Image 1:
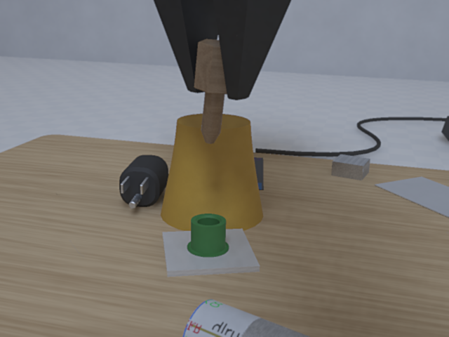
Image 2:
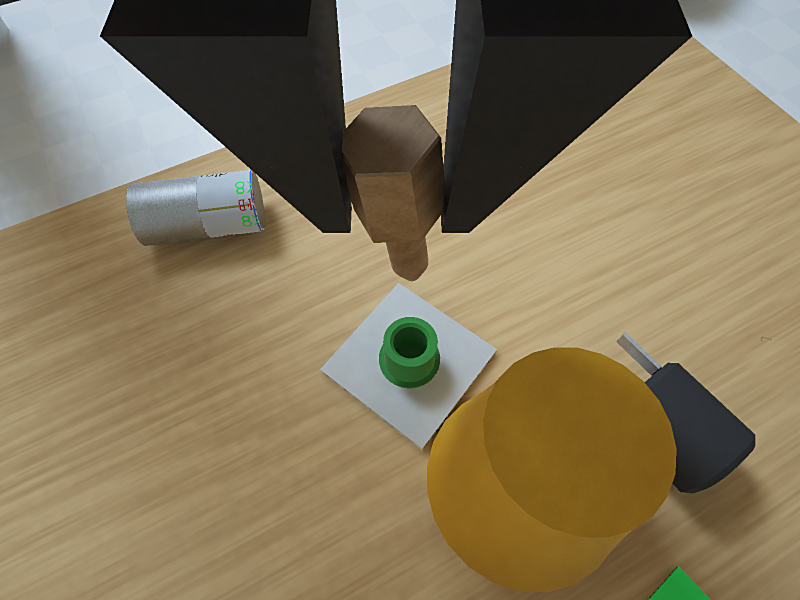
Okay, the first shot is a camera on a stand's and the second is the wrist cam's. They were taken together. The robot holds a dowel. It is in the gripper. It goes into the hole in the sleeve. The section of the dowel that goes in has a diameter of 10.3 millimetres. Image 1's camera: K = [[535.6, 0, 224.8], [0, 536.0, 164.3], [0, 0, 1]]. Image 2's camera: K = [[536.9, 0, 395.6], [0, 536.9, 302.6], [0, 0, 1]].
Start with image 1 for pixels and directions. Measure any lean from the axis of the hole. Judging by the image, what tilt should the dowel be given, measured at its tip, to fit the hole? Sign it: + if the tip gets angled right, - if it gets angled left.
5°
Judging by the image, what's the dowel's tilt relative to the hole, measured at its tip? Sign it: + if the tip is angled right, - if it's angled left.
-5°
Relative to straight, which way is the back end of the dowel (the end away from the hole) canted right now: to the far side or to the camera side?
Camera side
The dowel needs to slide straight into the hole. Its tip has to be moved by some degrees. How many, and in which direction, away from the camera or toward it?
5 degrees, toward the camera.
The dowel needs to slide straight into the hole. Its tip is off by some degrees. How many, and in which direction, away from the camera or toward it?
5 degrees, away from the camera.
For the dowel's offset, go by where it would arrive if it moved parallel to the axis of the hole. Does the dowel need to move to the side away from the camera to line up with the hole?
Yes
